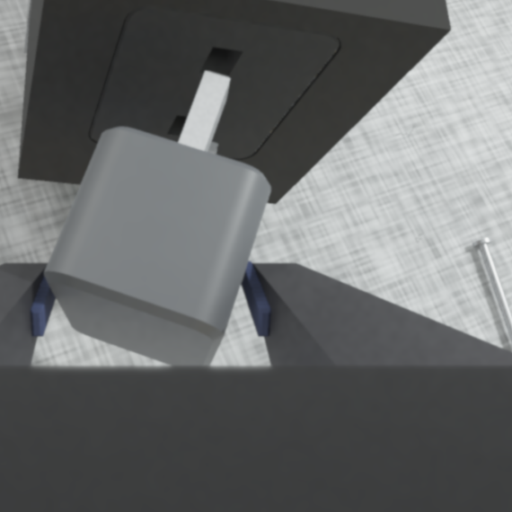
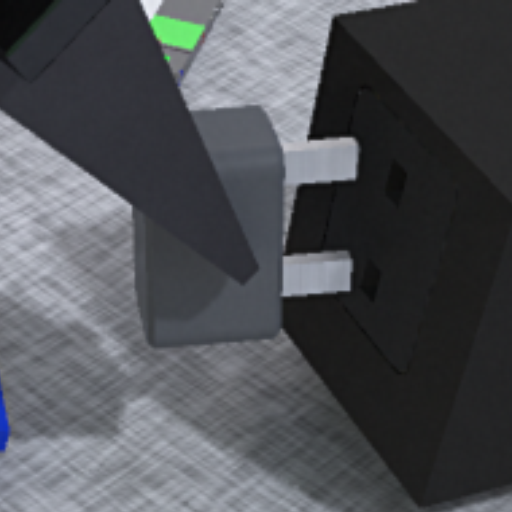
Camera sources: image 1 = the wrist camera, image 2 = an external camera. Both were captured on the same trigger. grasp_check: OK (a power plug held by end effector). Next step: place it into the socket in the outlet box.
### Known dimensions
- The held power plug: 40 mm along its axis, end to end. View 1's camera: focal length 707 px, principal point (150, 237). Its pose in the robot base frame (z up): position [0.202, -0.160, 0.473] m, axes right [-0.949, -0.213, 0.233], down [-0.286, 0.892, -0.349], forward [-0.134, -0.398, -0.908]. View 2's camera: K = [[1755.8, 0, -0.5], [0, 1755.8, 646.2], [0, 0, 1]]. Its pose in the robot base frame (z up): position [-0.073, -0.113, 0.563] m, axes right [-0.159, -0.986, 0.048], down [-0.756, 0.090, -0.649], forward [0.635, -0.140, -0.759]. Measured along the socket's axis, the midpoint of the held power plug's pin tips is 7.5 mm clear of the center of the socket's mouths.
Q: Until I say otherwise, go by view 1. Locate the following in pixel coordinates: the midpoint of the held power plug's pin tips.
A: (211, 117)
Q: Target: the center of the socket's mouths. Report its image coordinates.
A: (201, 96)
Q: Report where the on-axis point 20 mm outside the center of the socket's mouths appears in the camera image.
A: (204, 197)
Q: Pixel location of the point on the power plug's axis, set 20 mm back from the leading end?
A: (174, 220)
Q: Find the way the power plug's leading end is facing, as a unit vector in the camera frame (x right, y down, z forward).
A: [0.33, -0.89, 0.30]
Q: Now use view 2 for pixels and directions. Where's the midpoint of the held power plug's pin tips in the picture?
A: (354, 215)
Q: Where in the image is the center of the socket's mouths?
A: (382, 233)
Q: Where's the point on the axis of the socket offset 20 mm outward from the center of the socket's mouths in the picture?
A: (288, 253)
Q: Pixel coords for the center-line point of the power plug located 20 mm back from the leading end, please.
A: (245, 224)
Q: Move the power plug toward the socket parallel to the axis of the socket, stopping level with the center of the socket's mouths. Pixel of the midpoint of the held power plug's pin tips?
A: (389, 207)
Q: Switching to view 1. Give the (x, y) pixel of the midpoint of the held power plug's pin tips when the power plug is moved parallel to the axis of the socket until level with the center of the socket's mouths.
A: (210, 79)
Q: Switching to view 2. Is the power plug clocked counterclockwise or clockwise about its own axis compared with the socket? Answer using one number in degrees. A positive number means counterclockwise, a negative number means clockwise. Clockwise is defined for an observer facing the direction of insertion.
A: 13
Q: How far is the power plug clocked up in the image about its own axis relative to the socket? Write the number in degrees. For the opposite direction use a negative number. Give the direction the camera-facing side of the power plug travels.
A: 13
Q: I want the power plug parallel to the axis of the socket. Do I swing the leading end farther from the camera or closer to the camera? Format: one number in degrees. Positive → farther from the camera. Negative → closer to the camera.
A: 18
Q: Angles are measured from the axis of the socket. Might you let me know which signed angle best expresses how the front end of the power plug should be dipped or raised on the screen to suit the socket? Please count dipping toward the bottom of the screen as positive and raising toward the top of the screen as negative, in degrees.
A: -7°
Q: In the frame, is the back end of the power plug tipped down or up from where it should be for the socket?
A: up
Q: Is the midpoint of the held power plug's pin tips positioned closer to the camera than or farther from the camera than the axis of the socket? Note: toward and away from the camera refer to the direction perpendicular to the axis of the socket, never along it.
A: Closer
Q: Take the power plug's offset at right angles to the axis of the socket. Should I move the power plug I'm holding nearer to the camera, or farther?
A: I should move it farther.
